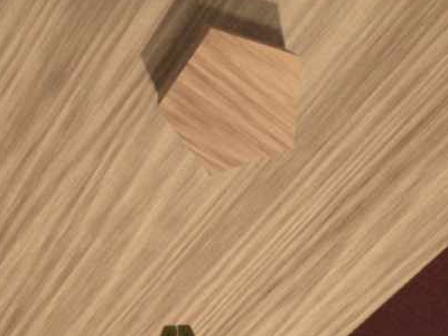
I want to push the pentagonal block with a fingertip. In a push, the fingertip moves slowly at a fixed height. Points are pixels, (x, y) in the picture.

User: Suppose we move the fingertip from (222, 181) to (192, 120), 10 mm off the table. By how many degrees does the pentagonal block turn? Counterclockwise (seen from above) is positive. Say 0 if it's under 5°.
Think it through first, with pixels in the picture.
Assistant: In the picture, it goes mostly up.
The center of mass is at (230, 98).
The push's line passes left of the center of mass.
Pushing up, left of the center of mass, turns it clockwise.
Answer: -28
